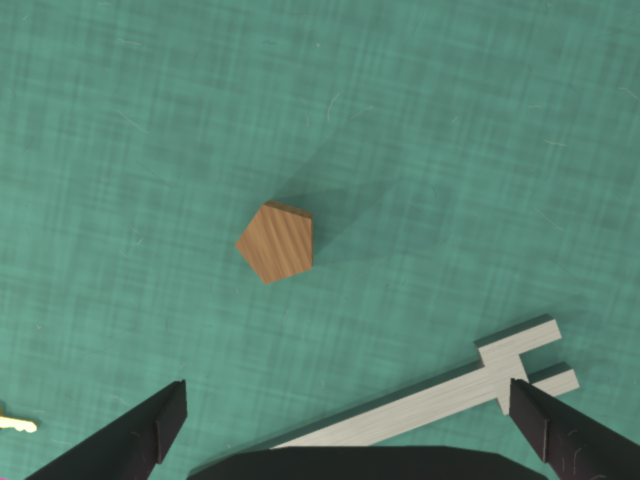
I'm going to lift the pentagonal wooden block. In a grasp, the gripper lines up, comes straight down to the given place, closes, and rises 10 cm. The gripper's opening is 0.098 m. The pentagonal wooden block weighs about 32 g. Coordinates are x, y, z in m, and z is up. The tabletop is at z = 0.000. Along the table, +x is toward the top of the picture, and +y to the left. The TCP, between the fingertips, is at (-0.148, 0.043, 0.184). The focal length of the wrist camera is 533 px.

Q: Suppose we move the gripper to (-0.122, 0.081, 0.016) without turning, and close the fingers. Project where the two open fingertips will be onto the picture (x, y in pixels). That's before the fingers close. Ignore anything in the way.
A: (194, 236) and (354, 235)

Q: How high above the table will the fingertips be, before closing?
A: 0.016 m

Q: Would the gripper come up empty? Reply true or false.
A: false
